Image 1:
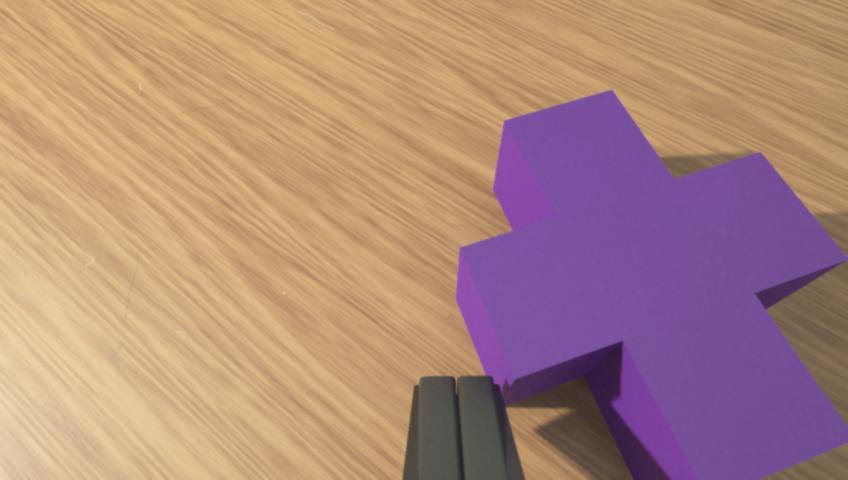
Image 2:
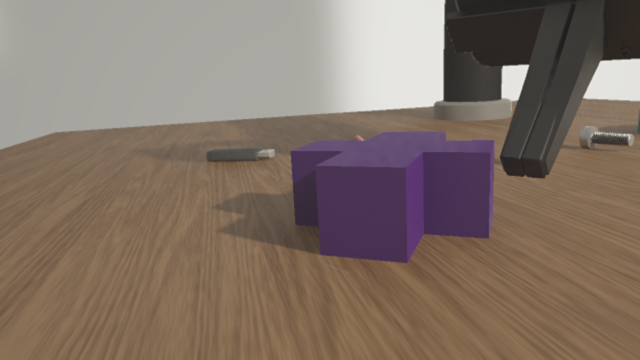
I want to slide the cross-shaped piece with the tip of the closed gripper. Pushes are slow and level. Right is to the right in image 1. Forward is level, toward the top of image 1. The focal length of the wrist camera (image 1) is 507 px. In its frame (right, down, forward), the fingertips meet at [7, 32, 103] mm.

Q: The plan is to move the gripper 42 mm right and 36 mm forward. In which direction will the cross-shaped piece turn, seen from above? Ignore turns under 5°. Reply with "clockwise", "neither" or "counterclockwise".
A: clockwise
